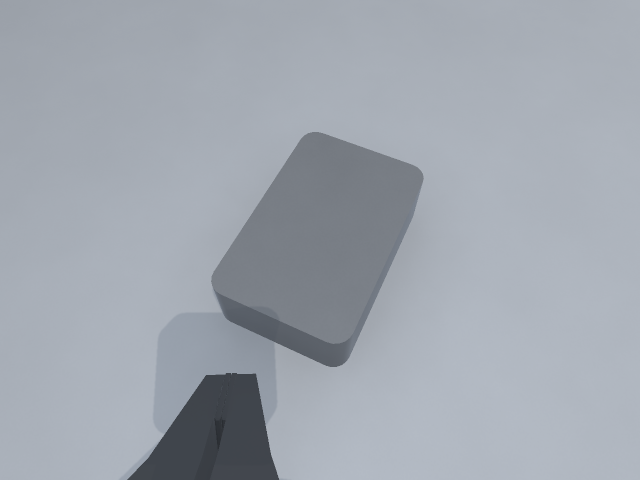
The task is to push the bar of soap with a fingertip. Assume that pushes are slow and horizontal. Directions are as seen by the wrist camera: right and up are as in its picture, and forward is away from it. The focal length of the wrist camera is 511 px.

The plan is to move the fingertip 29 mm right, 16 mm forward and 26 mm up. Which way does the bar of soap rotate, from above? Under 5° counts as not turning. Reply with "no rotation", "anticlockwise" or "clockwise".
anticlockwise

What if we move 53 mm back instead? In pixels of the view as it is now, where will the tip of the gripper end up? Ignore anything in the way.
(197, 451)

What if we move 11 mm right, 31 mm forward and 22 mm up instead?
(272, 317)

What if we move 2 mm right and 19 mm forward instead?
(245, 376)

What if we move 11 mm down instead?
(233, 422)

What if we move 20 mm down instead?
(233, 447)

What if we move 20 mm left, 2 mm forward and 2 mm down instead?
(178, 394)

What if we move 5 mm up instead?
(233, 377)
